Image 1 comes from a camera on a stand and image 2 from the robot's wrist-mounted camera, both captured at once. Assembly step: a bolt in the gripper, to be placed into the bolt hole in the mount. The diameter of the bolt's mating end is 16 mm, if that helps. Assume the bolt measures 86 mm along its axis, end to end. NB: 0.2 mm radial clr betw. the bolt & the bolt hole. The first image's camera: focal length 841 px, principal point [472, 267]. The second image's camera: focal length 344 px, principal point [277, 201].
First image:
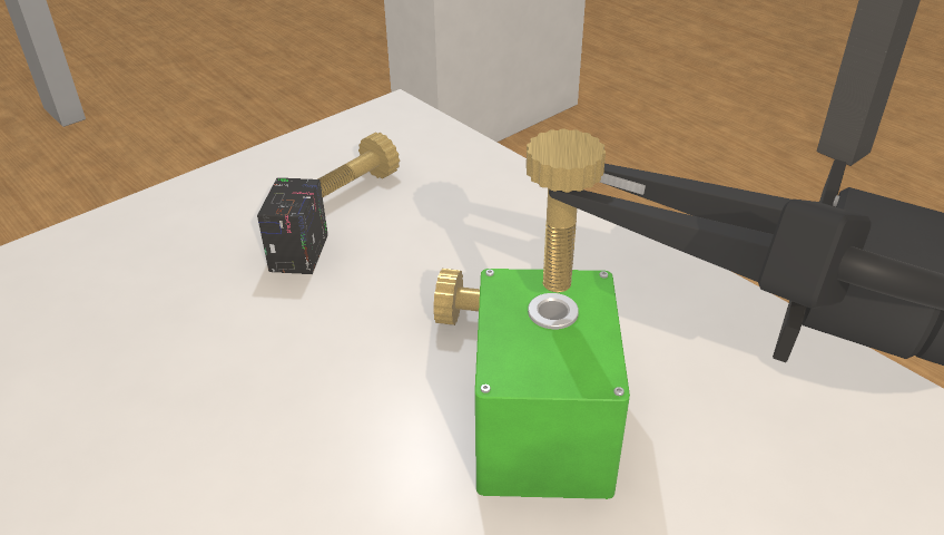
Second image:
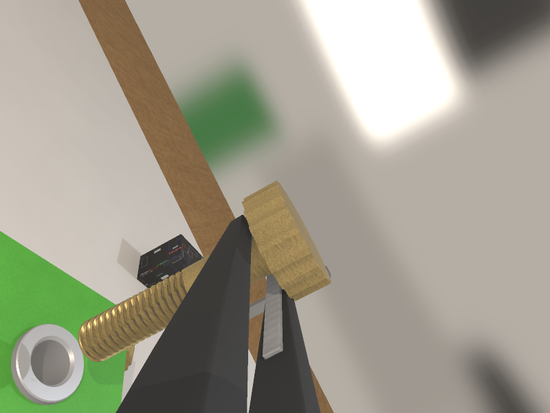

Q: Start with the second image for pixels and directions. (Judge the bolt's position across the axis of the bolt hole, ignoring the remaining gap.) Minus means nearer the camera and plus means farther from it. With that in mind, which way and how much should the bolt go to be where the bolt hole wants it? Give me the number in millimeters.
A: +0.9 mm
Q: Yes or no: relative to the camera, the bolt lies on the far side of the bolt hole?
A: No
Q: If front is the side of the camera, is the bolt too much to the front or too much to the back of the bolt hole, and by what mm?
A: Too much to the front, 0.9 mm.
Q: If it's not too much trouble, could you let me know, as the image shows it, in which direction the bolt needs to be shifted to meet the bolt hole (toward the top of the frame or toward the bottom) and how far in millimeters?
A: Toward the top of the frame, 0.6 mm
